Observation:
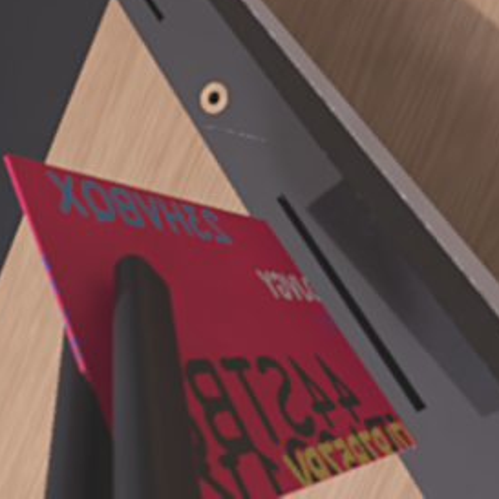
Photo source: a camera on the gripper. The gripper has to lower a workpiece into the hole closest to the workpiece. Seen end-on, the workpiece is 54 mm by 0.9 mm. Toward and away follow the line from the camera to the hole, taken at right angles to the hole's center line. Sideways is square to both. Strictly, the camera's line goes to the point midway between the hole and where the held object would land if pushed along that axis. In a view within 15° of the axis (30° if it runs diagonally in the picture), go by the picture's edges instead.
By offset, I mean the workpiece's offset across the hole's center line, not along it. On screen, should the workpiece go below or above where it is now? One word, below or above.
above
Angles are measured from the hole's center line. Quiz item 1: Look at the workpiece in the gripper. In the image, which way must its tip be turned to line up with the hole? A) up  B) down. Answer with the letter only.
A
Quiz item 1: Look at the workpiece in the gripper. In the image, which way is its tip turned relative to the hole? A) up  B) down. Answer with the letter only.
B
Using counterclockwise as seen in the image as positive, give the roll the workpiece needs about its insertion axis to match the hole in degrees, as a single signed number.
-3
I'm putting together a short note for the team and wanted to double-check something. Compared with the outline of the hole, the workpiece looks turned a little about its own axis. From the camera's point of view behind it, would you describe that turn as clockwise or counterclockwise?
Counterclockwise
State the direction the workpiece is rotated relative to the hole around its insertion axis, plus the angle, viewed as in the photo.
counterclockwise, 3°
